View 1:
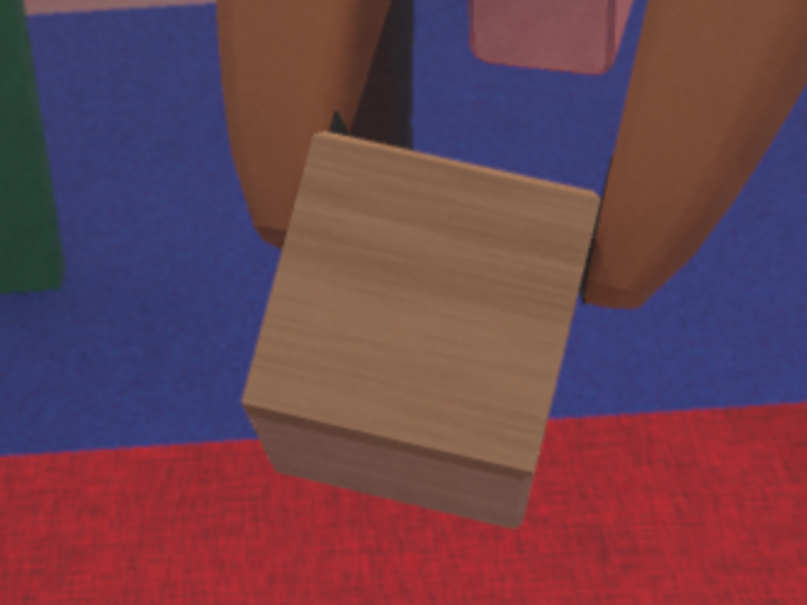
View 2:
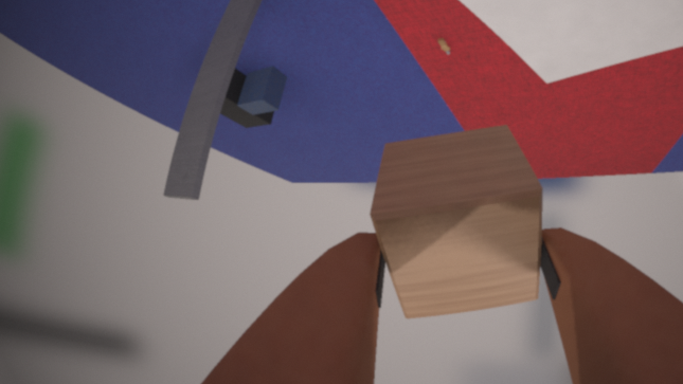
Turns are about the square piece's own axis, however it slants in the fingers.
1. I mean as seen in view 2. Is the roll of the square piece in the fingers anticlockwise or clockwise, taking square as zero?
Anticlockwise

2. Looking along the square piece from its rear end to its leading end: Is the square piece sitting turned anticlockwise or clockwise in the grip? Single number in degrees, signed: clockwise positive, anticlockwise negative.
-9
